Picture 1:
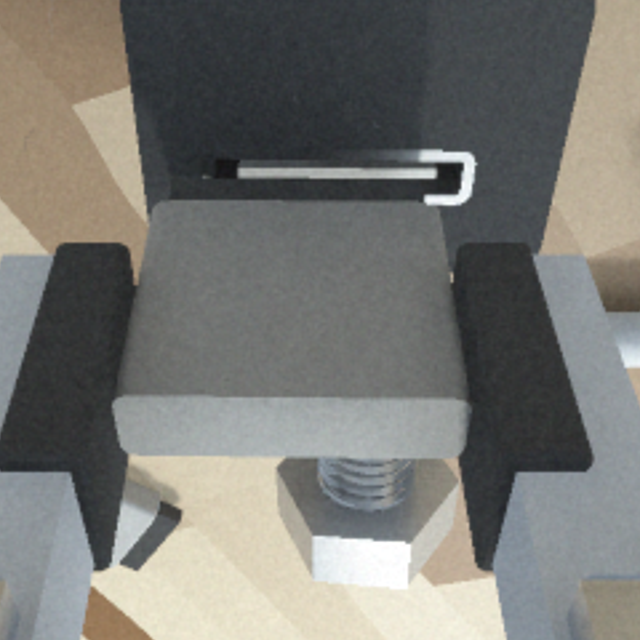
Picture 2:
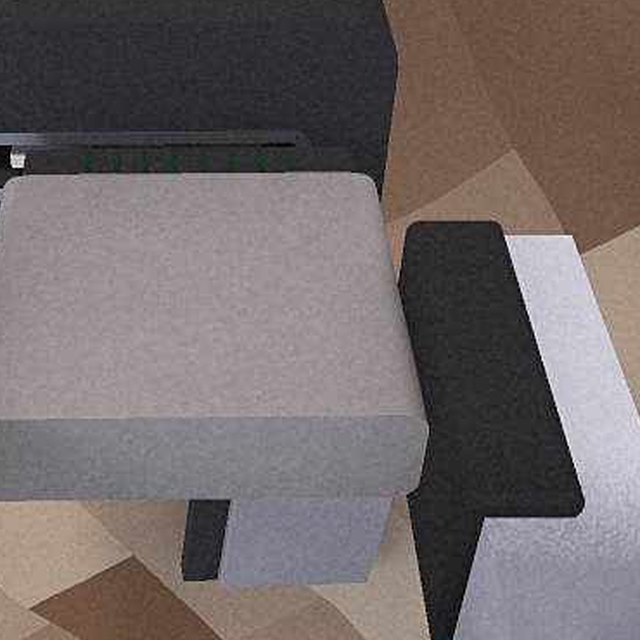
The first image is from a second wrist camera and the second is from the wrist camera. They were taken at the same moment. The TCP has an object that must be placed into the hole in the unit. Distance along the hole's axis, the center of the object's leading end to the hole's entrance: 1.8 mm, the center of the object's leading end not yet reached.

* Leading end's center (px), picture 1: (296, 194)
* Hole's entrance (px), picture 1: (337, 177)
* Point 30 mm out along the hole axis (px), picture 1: (344, 375)
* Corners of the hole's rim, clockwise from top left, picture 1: (211, 158), (464, 160), (459, 195), (214, 193)
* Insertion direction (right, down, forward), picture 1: [0.02, -0.70, 0.72]
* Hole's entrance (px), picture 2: (136, 165)
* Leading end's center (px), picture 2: (188, 167)
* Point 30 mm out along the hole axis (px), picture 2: (128, 424)
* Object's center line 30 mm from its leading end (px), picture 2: (194, 427)
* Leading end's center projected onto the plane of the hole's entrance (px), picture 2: (188, 155)
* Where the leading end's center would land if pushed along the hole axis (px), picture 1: (296, 184)

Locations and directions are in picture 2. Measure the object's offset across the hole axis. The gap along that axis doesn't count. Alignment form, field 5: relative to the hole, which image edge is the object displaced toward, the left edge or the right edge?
Right edge

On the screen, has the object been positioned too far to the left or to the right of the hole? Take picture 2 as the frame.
It has been positioned too far to the right.

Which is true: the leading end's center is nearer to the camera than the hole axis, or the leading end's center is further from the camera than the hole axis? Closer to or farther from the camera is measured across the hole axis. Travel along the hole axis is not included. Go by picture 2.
Nearer

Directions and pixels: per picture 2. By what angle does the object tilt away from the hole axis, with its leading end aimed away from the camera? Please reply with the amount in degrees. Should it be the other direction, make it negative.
1
